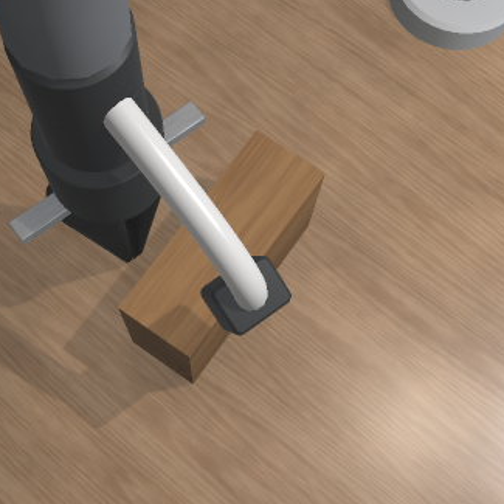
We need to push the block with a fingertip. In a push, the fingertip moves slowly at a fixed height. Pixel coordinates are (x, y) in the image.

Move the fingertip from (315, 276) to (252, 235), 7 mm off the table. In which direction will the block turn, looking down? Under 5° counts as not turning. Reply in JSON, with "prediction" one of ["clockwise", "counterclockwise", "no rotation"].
{"prediction": "counterclockwise"}
